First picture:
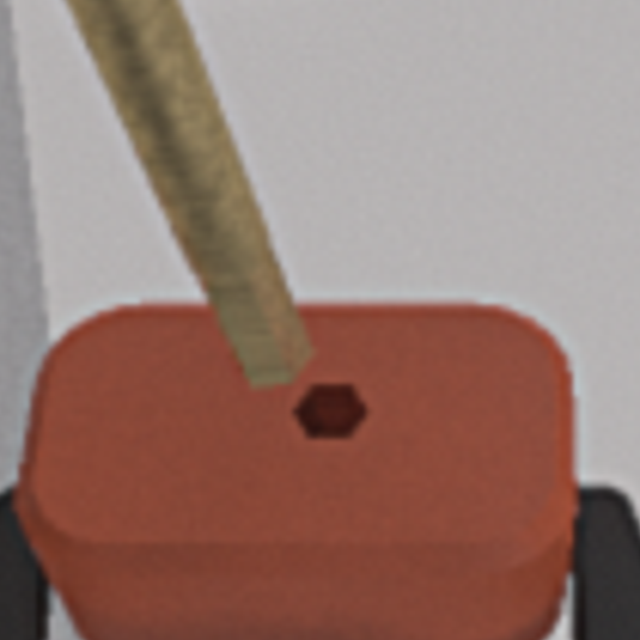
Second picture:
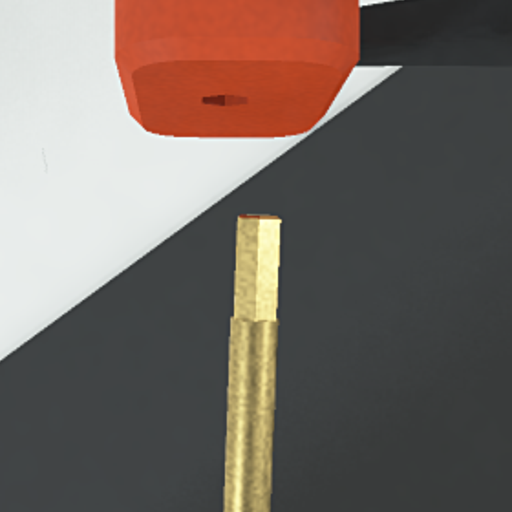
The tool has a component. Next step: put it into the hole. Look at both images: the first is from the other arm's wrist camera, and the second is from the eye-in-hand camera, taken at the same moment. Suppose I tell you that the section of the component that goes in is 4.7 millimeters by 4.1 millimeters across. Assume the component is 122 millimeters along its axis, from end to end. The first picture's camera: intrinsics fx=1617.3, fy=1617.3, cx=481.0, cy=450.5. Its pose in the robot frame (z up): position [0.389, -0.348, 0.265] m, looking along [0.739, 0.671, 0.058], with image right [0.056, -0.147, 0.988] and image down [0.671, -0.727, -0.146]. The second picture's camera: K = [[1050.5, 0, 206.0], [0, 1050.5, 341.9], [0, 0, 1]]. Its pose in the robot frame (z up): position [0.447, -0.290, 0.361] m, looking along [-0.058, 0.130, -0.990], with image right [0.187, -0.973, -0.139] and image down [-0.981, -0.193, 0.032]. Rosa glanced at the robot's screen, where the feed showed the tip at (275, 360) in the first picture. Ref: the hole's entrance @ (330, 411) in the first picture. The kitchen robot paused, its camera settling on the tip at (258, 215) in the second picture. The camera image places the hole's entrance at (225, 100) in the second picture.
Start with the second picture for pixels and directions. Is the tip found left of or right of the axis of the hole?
right

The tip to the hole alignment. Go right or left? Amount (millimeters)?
left, 3.2 mm

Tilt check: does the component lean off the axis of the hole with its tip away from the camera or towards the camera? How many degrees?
towards, 8.2°

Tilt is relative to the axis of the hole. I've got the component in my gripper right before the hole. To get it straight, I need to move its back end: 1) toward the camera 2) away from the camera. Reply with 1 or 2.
1

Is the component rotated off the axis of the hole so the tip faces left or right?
right

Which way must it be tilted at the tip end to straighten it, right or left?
left

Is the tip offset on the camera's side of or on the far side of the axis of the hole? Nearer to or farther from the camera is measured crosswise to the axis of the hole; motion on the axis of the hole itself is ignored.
far side

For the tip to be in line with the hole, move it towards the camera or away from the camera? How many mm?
towards, 2.4 mm
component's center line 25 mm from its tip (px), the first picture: (136, 31)
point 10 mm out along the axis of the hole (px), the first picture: (317, 319)
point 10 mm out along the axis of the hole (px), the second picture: (225, 206)
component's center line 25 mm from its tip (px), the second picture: (248, 467)
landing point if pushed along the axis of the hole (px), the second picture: (259, 105)
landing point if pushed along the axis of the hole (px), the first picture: (293, 455)

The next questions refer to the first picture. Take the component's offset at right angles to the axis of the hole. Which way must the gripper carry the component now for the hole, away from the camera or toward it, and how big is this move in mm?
Away from the camera, 2.8 mm.

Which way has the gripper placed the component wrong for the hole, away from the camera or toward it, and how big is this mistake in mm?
Toward the camera, 2.8 mm.
